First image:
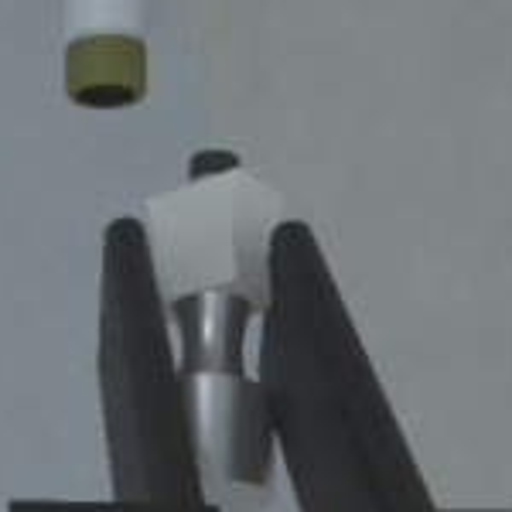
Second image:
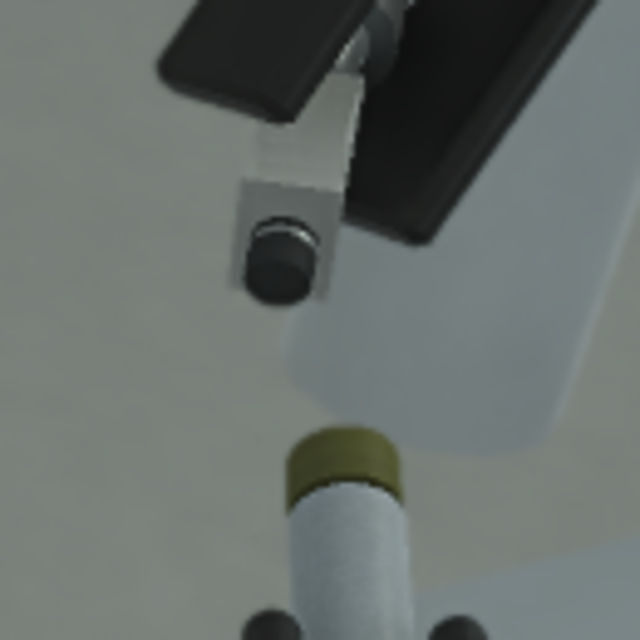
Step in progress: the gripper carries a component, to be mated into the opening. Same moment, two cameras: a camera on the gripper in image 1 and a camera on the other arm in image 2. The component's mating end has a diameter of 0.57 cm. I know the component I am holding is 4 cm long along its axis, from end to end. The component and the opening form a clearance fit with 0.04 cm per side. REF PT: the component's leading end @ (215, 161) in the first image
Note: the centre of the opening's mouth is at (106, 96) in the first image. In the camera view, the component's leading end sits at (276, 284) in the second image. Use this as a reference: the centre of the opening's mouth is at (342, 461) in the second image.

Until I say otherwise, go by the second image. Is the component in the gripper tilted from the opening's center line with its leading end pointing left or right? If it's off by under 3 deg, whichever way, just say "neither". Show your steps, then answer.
Leading end at (276, 284)
20 mm back along its center line: (308, 111)
If it were straight, that would be at (269, 122)
The difference has a component of 39.0 px right
At about 11.85 px/mm, that's 39.0 / 11.85 = 3.3 mm
Its tail end leans asin(3.3 / 20) = 9° that way, so its leading end points left
Answer: left
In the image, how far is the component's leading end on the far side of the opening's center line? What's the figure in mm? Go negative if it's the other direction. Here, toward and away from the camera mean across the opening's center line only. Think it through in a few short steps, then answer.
The second image: leading end at (276, 284), opening at (342, 461)
The first image: leading end at (215, 161), opening at (106, 96)
Let g be the gap along the axis, d the offset away from the second image's camera, and s the offset to the right in the second image
s ≈ -4.5 mm
In the second image it looks 14.5 mm out along the axis: 0.73 g - 0.68 d - 0.01 s = 14.5
In the first image it looks 7.5 mm out along the axis: 0.93 g + 0.2 d - 0.31 s = 7.5
Solving: g = 9.0 mm, d = -11.5 mm
Answer: -11.5
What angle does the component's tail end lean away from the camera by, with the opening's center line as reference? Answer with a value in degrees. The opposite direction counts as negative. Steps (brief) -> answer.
Leading end at (276, 284)
20 mm back along its center line: (308, 111)
If it were straight, that would be at (269, 122)
The difference has a component of 9.9 px closer to the camera
At about 9.4 px/mm, that's 9.9 / 9.4 = 1.1 mm
Its tail end leans asin(1.1 / 20) = 3° that way, so its leading end points farther from the camera
Answer: -3
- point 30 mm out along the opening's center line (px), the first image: (106, 347)
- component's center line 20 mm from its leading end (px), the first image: (212, 324)
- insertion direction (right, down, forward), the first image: [0.03, -0.97, 0.25]
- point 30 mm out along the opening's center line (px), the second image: (327, 213)
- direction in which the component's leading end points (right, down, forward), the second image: [-0.19, 0.84, -0.51]
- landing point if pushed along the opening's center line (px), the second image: (280, 364)
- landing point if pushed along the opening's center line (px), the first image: (213, 86)
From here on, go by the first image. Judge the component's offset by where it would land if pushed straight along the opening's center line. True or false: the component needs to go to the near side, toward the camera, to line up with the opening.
False
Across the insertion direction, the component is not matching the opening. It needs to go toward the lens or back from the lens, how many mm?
Back from the lens, 2.0 mm.
